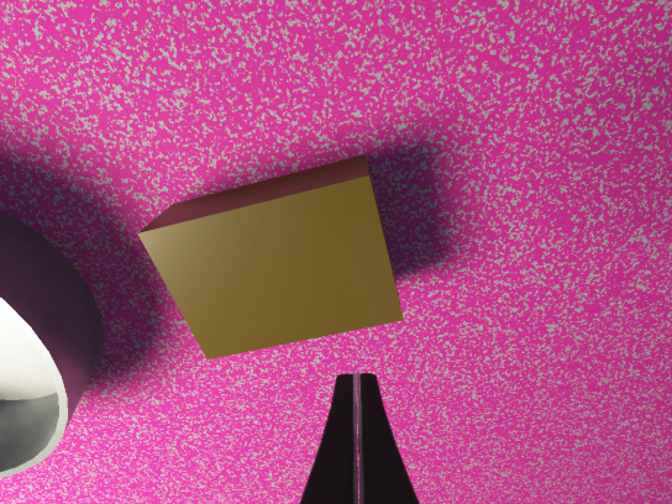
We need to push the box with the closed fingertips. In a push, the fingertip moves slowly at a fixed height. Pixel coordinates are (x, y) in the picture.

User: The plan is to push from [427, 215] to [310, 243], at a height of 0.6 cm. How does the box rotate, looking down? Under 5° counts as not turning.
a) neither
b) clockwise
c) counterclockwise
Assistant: a
